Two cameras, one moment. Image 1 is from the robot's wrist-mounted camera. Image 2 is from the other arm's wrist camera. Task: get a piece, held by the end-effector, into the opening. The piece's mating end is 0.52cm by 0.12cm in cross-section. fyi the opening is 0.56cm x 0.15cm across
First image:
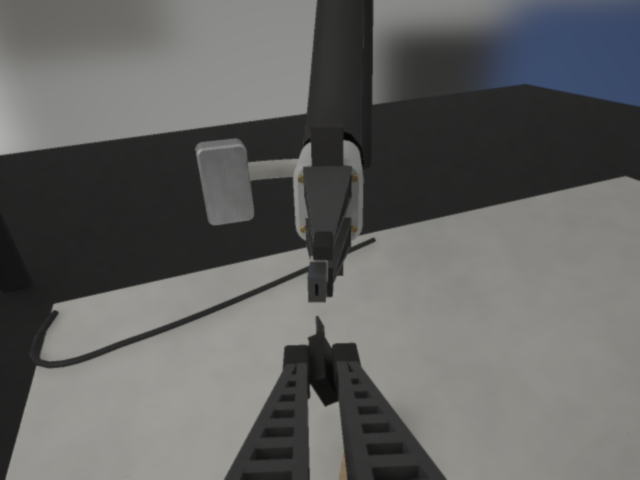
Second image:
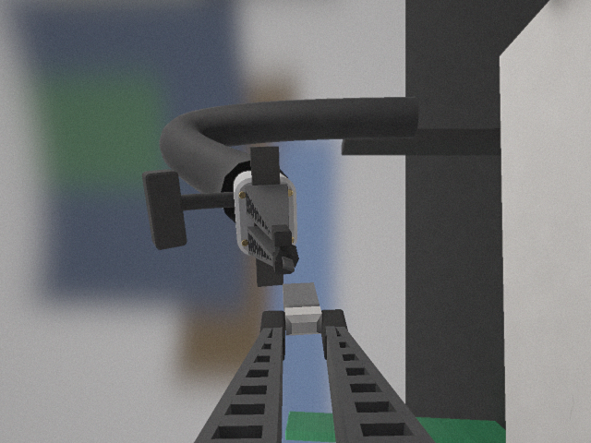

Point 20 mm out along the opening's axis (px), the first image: (313, 315)
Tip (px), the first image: (319, 321)
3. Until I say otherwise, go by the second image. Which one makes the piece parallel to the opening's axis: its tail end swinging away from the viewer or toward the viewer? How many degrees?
Toward, 5 degrees
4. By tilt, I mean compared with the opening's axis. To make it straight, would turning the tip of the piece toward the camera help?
No
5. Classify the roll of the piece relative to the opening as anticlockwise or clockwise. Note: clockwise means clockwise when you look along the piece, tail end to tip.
Anticlockwise
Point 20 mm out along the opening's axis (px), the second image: (294, 270)
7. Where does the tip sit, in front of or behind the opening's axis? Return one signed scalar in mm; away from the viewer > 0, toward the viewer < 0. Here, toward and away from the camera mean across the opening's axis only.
2.3
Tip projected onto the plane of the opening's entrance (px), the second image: (293, 298)
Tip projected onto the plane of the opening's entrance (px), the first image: (322, 285)
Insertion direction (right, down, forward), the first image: [0.06, -0.40, 0.92]
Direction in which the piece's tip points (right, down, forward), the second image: [0.05, 0.24, -0.97]
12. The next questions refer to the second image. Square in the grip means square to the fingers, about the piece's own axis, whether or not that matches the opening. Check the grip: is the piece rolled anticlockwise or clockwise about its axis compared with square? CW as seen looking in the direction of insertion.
Anticlockwise
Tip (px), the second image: (289, 269)
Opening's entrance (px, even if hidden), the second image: (298, 292)
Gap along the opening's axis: 26.9 mm
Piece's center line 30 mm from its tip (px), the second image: (286, 249)
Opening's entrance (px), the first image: (316, 290)
